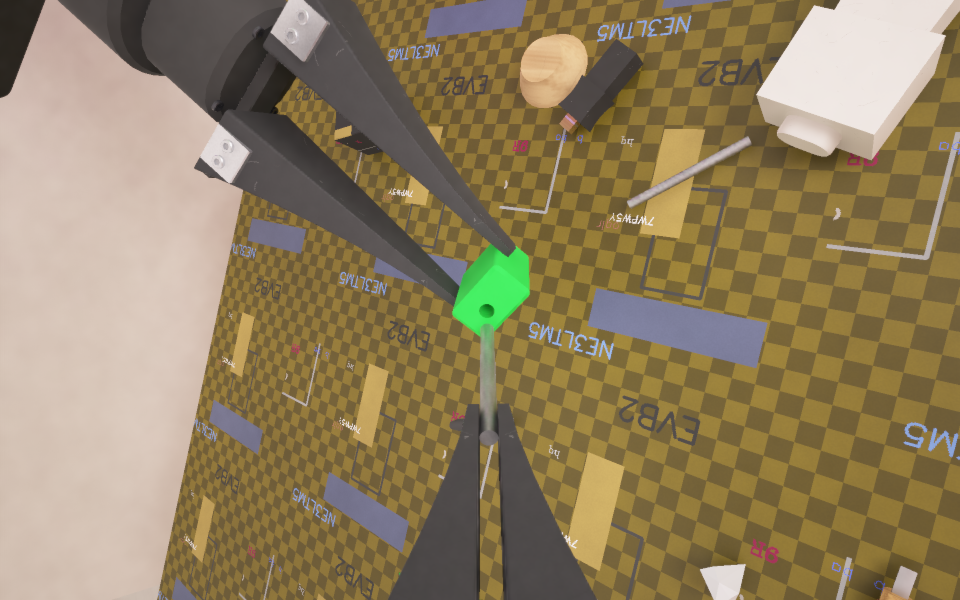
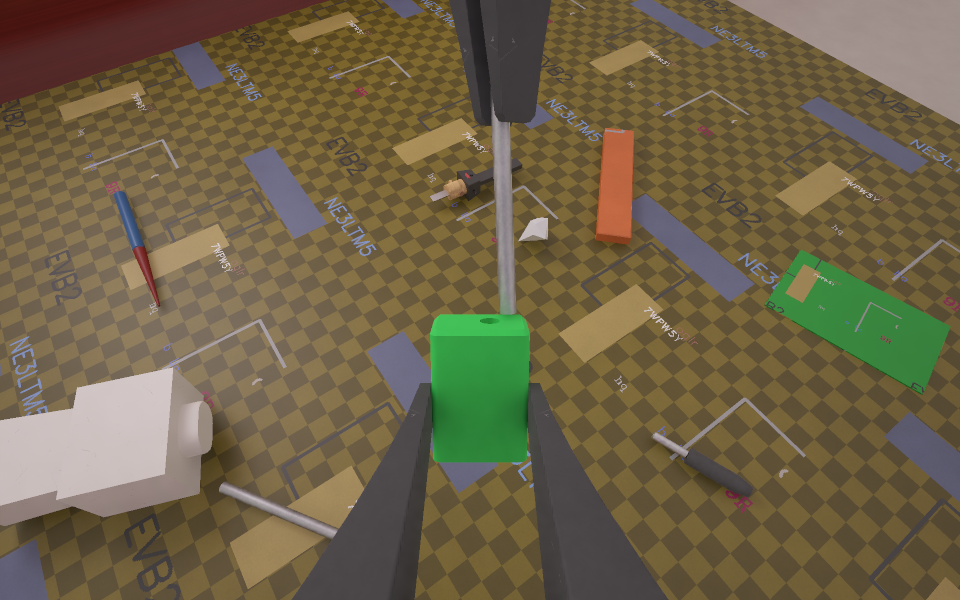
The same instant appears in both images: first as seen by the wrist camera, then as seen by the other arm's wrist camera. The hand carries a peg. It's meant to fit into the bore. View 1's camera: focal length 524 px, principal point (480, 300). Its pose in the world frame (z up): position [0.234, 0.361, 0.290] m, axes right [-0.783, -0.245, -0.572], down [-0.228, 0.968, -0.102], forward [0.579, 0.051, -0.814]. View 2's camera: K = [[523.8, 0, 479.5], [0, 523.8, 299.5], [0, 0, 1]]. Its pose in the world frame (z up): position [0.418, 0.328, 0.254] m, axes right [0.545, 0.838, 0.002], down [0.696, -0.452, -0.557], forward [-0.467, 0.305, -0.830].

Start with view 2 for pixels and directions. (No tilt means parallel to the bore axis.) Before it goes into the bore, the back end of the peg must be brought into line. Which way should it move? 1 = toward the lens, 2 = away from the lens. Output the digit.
1
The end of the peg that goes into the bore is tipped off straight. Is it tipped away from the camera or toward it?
toward
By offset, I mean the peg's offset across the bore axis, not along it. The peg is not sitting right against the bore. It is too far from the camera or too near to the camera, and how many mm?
Too far from the camera, by 5.1 mm.
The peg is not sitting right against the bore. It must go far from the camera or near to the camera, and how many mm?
Near to the camera, by 5.1 mm.
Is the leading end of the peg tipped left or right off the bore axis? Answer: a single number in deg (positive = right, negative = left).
3
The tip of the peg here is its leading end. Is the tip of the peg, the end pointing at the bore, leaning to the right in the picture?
Yes
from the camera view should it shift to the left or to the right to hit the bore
to the left
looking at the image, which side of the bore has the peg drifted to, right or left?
right
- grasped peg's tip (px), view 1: (487, 329)
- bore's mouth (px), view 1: (486, 311)
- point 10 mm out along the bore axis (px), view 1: (485, 322)
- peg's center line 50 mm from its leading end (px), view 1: (488, 402)
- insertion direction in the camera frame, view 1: [0.08, -0.40, 0.91]
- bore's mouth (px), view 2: (489, 320)
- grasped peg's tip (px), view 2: (507, 312)
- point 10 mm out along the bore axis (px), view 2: (490, 288)
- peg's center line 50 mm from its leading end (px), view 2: (501, 144)
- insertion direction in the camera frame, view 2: [0.00, 0.97, 0.25]
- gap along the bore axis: 1.1 mm
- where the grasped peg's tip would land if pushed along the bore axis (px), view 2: (507, 316)
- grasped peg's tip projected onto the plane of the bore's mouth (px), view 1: (487, 328)
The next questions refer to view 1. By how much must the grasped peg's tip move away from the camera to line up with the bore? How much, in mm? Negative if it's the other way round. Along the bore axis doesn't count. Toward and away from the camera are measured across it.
-7.4
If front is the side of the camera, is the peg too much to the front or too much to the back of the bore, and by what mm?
Too much to the back, 7.4 mm.
